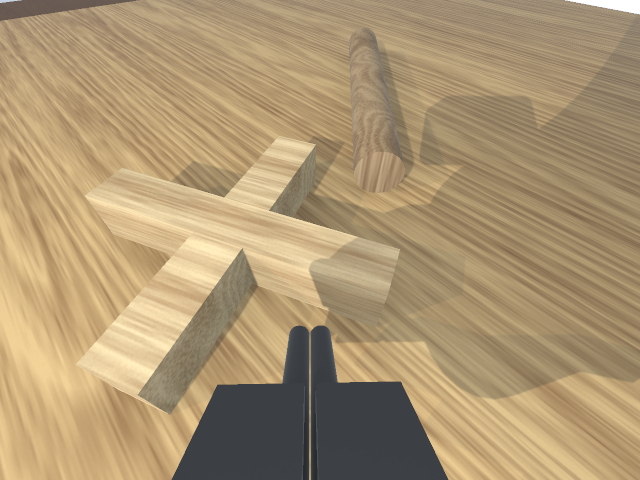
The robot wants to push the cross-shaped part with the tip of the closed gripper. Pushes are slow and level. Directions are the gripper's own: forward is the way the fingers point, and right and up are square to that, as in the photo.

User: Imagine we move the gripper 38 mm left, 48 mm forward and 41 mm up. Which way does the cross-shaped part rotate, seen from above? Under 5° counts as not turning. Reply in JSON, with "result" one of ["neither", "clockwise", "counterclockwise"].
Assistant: {"result": "neither"}

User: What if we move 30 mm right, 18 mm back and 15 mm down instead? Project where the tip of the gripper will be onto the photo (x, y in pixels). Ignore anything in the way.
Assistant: (418, 434)

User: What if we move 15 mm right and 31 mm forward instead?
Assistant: (344, 313)

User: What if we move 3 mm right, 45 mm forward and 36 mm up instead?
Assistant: (316, 225)
